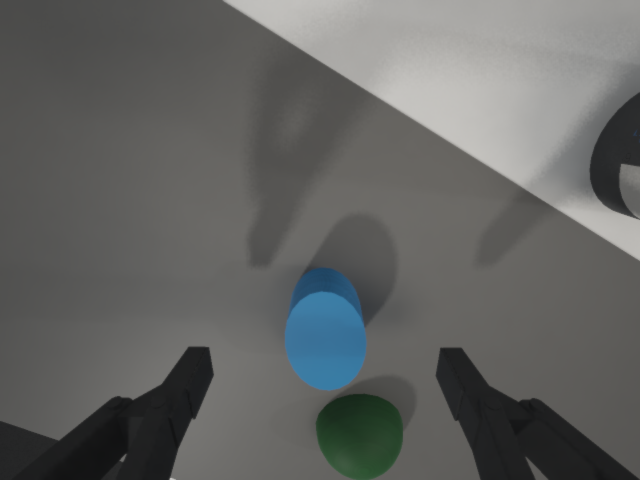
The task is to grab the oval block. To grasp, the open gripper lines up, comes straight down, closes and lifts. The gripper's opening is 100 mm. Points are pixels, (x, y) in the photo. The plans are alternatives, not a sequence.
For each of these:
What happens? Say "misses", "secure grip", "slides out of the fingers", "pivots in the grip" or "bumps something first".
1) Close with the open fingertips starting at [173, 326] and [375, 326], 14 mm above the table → secure grip
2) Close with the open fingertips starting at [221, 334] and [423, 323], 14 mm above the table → secure grip
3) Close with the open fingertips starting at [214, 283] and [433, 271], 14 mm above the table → slides out of the fingers
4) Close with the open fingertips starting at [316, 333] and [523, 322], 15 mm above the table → bumps something first
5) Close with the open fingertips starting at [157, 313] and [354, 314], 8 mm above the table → bumps something first
